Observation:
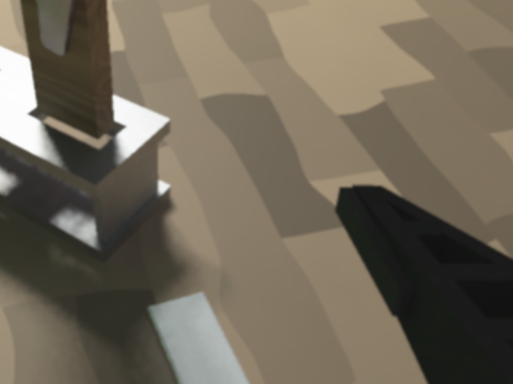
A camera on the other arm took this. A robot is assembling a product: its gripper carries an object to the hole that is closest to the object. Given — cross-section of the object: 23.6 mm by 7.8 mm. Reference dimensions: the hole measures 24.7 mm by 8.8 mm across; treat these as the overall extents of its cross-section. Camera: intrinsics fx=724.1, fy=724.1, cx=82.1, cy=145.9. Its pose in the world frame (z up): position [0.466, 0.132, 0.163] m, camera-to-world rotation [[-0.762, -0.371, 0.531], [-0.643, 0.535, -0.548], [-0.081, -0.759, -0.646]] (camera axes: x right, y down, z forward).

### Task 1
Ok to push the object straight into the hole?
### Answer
Yes. It's lined up and straight, so push it straight in.
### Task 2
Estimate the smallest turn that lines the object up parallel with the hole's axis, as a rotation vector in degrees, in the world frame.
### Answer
[0, 0, 0]
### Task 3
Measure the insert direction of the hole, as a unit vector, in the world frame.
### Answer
[0.00, 0.00, -1.00]
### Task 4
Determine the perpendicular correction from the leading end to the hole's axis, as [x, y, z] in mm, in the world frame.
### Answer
[0.0, 0.0, 0.0]
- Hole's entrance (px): [75, 120]
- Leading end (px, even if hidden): [75, 119]
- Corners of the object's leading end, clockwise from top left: [39, 111], [54, 100], [112, 127], [97, 139]
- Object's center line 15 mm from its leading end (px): [70, 77]
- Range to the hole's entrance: 21.3 cm
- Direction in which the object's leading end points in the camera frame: [0.08, 0.75, 0.65]
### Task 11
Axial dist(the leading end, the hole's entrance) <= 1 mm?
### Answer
Yes
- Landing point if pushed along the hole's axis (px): [75, 120]
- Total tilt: 0°
